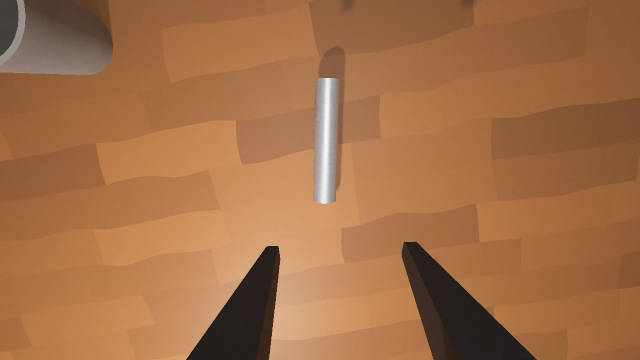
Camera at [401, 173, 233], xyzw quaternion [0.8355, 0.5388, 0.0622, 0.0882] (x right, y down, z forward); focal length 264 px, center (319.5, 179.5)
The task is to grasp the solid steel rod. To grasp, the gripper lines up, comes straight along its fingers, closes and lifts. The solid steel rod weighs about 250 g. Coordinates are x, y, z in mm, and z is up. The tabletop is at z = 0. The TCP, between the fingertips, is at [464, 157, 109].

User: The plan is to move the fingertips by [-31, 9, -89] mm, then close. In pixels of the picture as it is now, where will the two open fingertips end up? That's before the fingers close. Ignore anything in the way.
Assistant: [288, 163] and [365, 161]

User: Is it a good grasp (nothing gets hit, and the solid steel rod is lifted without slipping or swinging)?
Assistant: No.

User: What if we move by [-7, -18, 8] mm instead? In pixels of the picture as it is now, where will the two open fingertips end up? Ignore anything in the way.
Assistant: [237, 261] and [367, 257]

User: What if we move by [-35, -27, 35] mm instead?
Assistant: [154, 246] and [328, 241]

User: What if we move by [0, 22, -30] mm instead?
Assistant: [318, 214] and [420, 211]

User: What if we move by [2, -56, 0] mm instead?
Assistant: [186, 294] and [305, 291]

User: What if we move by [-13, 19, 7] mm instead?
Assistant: [301, 220] and [435, 216]

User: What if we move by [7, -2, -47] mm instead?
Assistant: [291, 228] and [382, 226]

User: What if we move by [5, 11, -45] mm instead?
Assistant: [307, 219] and [400, 217]

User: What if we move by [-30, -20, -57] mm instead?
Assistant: [246, 188] and [335, 185]
